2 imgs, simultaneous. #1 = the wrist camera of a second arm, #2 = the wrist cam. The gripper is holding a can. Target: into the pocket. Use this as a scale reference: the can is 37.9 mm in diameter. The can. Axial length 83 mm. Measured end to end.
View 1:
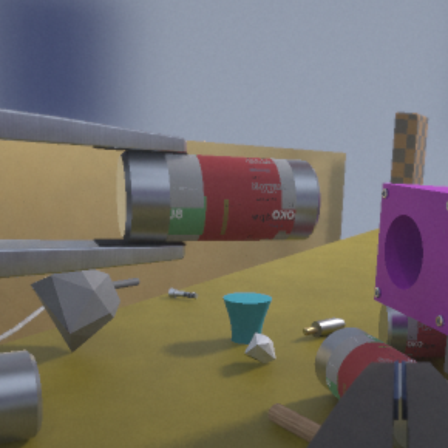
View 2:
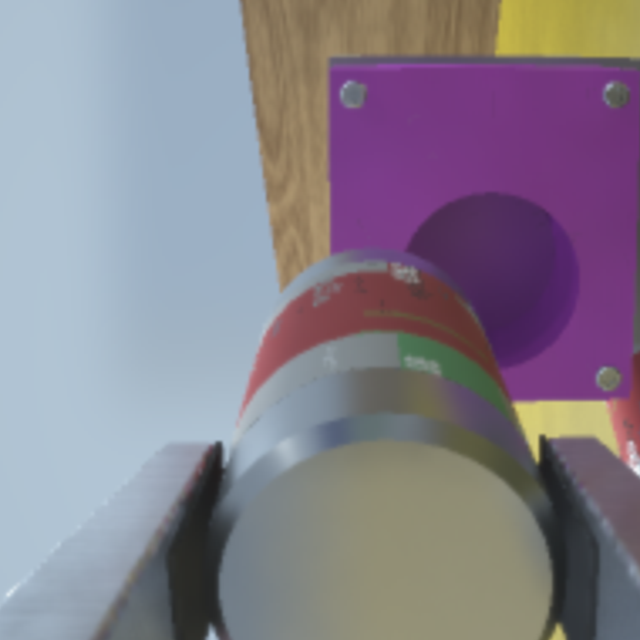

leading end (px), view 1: [307, 200]
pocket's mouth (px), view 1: [402, 252]
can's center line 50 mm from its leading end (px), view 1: [200, 198]
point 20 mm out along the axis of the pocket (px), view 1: [369, 252]
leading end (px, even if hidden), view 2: [372, 354]
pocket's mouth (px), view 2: [490, 282]
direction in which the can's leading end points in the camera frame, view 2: [-0.07, -0.28, 0.96]
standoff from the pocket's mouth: 56.0 mm
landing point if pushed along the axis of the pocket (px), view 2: [373, 286]
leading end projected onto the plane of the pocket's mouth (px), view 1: [406, 204]
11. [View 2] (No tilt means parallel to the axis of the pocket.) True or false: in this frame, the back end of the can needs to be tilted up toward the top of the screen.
True
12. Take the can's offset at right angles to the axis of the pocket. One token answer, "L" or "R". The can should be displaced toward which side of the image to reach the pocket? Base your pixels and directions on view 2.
R
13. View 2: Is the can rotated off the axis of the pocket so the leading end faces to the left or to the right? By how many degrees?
left, 1 deg
